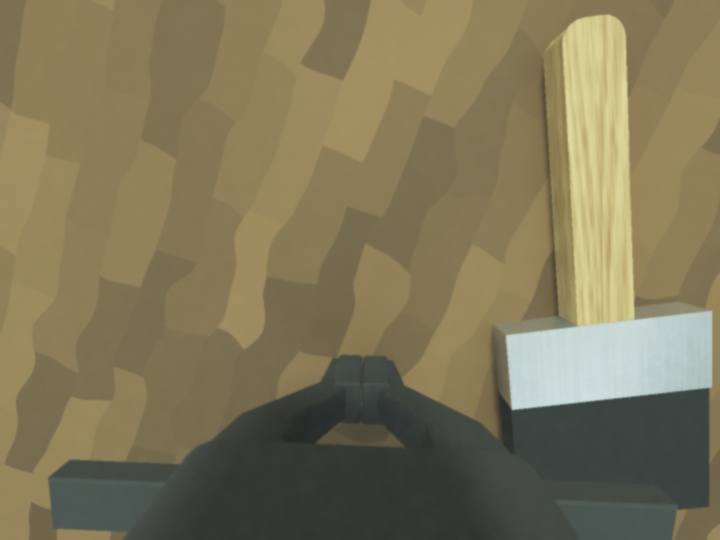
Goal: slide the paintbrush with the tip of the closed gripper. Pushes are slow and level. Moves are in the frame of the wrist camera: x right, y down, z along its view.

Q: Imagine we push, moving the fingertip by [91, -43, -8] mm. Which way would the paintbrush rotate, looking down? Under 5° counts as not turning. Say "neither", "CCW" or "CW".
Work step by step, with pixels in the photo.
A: The push goes from [362, 372] to [640, 248].
In the photo, it goes mostly right.
The center of mass is at [596, 343].
The push's line passes above the center of mass.
Pushing right, above the center of mass, turns it clockwise.
Answer: CW

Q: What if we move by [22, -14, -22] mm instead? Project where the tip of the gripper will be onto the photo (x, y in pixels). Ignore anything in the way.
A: [440, 345]
